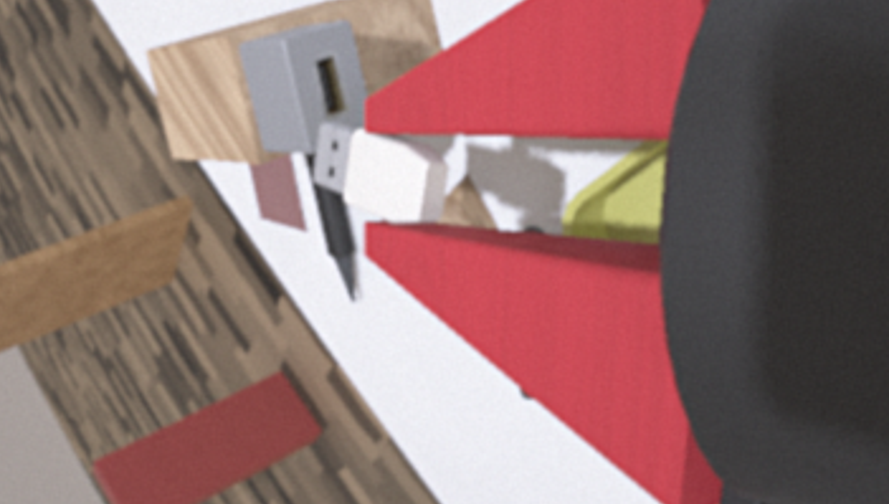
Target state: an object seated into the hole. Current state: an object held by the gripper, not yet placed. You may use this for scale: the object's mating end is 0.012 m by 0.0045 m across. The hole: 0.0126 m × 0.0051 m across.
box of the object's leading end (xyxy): [312, 122, 337, 181]
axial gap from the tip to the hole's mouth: 13.0 mm

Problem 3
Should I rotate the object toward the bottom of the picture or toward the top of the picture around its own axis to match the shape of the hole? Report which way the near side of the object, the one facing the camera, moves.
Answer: down

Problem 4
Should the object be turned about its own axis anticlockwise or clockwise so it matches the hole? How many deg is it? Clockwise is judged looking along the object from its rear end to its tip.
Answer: 17 degrees anticlockwise
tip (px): [324, 152]
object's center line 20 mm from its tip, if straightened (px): [386, 155]

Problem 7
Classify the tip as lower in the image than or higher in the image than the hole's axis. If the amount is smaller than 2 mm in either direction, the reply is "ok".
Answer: lower
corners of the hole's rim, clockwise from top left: [314, 61], [333, 55], [346, 110], [328, 116]
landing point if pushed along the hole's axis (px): [289, 150]
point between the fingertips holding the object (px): [382, 176]
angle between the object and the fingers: 12 degrees
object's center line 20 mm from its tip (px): [390, 176]
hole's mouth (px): [330, 85]
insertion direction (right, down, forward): [-0.60, -0.01, 0.80]

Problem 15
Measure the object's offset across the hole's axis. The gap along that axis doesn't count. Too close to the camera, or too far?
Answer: Too close.

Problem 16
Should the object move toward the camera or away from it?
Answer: away

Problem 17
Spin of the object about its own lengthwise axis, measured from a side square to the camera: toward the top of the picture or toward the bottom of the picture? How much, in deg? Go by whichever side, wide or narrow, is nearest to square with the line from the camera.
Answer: 16 degrees down
